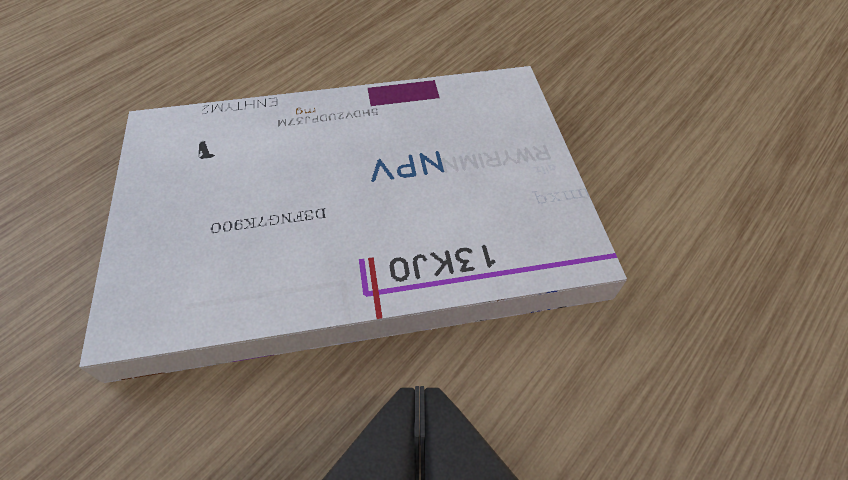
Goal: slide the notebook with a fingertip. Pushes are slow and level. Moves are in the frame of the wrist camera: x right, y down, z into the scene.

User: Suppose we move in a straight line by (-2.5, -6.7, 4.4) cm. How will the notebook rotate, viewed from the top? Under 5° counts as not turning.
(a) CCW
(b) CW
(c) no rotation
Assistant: c

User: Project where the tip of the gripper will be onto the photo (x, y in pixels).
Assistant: (348, 178)

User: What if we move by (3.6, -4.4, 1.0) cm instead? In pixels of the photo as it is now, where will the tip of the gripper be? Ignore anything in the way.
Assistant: (547, 245)

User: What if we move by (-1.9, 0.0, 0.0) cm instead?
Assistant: (349, 410)

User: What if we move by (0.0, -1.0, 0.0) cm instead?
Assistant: (419, 372)
